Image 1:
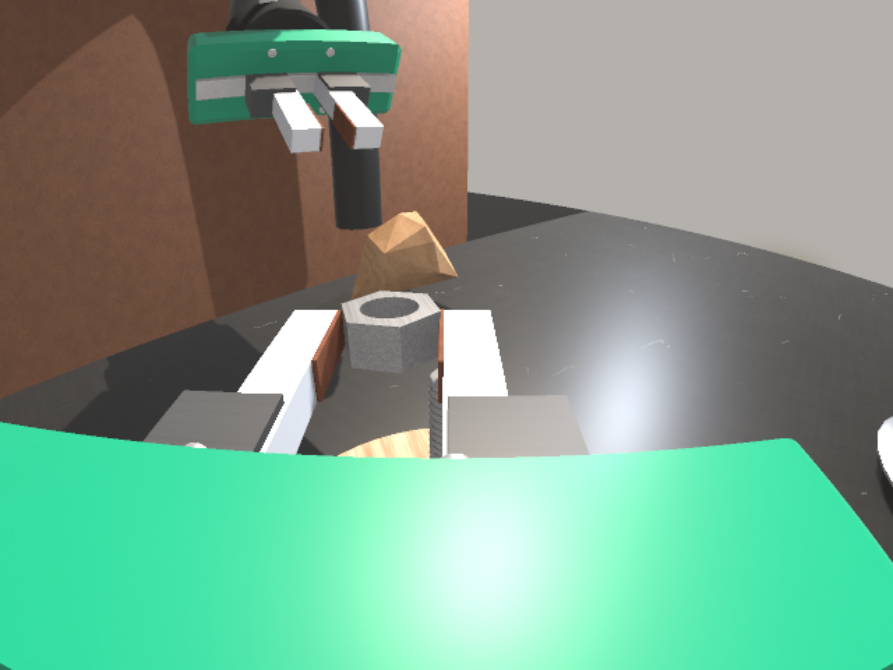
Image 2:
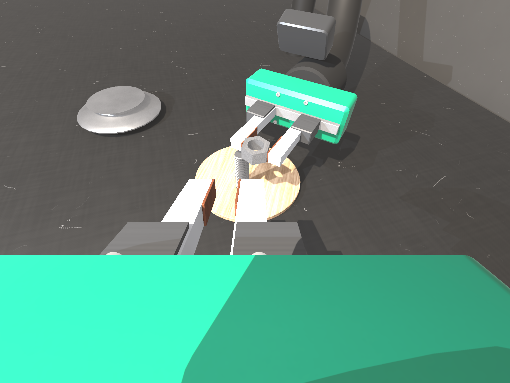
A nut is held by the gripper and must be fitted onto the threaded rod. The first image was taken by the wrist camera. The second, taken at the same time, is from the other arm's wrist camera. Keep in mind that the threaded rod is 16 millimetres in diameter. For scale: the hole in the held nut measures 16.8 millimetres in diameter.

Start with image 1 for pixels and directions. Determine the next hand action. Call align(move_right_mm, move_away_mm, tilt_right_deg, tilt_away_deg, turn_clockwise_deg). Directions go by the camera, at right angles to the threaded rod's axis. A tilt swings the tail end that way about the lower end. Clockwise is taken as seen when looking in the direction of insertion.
align(18.1, -3.1, 1, -1, 0)
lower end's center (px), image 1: (392, 350)
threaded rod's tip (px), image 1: (454, 377)
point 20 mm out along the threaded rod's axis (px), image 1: (455, 313)
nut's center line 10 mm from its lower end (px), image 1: (390, 319)
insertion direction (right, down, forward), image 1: [0.00, 0.91, 0.42]
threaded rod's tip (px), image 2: (241, 153)
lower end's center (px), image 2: (255, 155)
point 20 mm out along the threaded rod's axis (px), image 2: (241, 138)
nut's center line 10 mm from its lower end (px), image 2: (255, 147)
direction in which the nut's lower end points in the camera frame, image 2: [-0.03, 0.64, 0.77]
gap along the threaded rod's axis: 7.5 mm
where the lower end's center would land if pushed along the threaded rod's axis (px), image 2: (255, 160)
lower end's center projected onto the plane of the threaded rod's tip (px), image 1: (393, 373)

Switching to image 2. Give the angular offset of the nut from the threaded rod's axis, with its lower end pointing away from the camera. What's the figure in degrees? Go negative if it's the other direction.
+0.9

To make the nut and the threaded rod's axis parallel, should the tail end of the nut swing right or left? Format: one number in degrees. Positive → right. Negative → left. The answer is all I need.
-0.2

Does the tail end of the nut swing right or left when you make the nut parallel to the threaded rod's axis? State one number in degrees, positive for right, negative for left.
-0.2

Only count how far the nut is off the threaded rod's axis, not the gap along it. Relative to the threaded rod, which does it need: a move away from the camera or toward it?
away
